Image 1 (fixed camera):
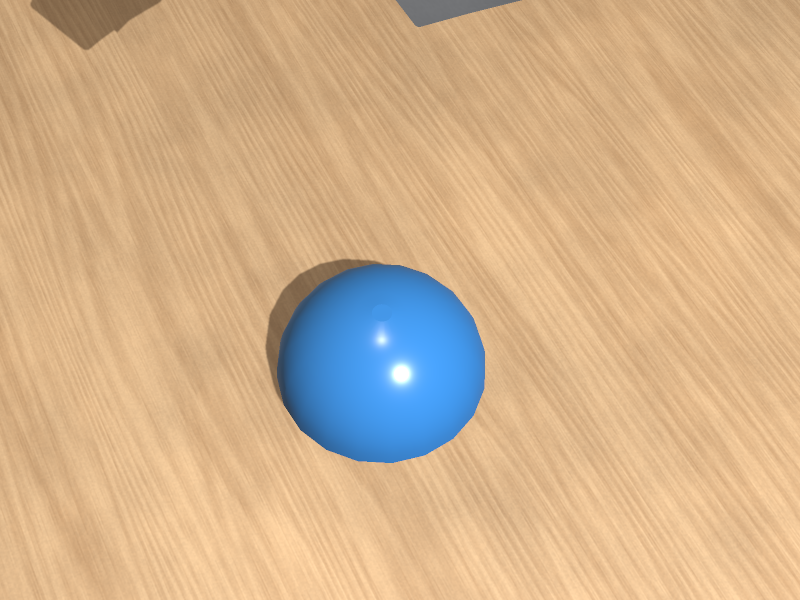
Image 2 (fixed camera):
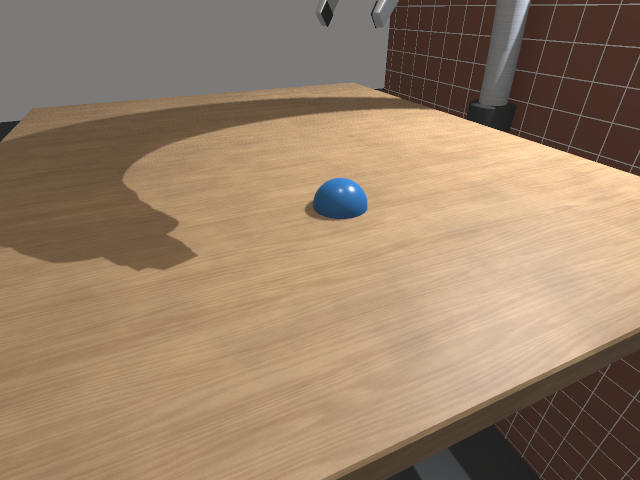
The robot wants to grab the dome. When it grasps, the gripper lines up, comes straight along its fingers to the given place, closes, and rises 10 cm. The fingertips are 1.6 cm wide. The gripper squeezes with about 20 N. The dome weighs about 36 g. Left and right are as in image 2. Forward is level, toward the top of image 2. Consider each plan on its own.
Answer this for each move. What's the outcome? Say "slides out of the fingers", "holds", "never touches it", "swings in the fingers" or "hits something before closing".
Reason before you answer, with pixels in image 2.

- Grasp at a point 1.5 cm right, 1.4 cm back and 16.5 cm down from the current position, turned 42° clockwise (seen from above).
Open fingertips: [349, 186] and [364, 205]
Their height above the table: 1.2 cm
Way in: a finger hits the dome at [345, 182].
Answer: hits something before closing

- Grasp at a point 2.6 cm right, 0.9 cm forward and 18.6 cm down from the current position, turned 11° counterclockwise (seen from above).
Open fingertips: [344, 200] and [384, 207]
Their height above the table: -1.0 cm
Way in: a finger hits the table at [349, 186].
Answer: hits something before closing
